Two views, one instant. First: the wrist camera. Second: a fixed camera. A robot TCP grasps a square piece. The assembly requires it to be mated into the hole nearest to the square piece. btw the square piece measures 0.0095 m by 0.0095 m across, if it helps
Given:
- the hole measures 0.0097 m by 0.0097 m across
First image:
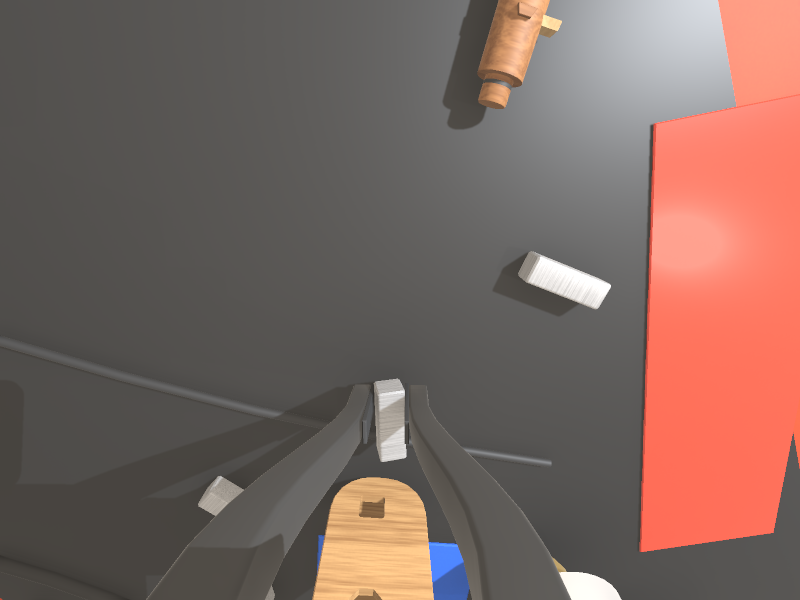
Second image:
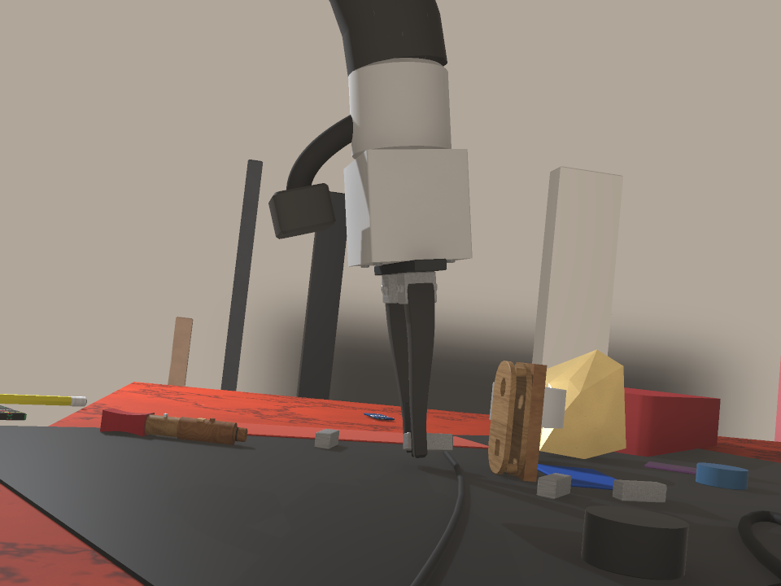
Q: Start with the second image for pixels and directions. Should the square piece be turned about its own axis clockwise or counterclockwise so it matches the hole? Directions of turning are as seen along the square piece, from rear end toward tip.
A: Clockwise
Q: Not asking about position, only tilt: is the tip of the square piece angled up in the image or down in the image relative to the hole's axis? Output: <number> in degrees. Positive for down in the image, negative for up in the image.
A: -3
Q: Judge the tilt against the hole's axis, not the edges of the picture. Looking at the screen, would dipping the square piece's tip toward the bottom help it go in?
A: Yes
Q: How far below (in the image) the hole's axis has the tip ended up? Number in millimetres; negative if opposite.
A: 0
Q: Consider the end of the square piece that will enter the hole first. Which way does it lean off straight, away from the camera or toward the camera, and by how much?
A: Away from the camera, 7°
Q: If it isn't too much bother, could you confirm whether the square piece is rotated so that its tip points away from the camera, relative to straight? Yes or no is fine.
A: Yes
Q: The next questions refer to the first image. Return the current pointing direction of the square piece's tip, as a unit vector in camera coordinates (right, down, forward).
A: [0.02, 0.96, 0.28]
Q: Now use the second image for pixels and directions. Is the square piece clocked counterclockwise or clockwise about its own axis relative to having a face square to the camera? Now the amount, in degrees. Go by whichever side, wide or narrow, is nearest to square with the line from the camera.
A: Unclear from this view: probably between 5° clockwise and 23° counterclockwise. I'd look again from closer, or from another side.
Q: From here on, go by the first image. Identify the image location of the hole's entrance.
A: (372, 506)
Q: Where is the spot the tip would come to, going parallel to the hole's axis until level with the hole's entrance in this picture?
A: (385, 507)
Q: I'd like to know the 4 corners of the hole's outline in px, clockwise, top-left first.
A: (360, 495), (384, 496), (384, 518), (358, 516)
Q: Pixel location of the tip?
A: (391, 452)
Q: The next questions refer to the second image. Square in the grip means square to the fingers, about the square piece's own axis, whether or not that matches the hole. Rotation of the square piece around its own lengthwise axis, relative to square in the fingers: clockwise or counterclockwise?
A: Counterclockwise
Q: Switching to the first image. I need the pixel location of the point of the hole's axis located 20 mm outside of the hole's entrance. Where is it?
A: (376, 465)
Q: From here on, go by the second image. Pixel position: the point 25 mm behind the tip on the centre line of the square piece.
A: (409, 441)
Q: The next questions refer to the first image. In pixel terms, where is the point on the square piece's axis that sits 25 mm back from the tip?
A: (389, 392)
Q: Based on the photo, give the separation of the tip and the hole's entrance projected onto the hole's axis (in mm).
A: 26 mm
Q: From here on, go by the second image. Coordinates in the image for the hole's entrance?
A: (497, 447)
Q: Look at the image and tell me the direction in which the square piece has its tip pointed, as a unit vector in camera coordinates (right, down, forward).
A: [0.97, 0.08, 0.24]
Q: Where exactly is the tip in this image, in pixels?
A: (450, 442)
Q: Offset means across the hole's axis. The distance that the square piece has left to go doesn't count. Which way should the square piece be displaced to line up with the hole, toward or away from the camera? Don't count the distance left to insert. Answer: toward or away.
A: toward
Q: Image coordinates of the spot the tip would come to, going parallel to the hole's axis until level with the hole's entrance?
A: (495, 446)
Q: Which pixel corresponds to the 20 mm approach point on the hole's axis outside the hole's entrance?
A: (463, 444)
